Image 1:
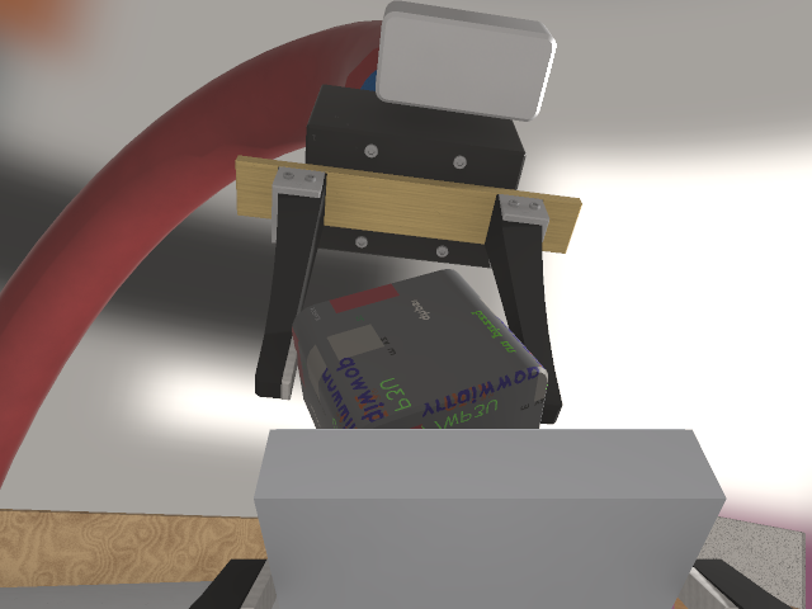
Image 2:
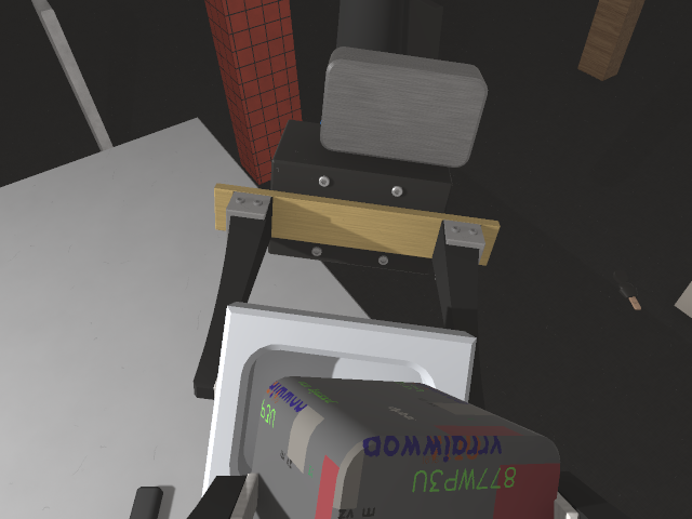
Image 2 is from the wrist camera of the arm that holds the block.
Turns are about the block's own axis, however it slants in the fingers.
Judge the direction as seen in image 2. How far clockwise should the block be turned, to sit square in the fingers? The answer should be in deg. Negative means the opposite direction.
-9

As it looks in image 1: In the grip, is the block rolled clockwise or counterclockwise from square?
counterclockwise

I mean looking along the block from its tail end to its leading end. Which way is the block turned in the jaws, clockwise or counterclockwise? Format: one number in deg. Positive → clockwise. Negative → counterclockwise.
9

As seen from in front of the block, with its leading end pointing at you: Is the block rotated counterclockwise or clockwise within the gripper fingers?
counterclockwise
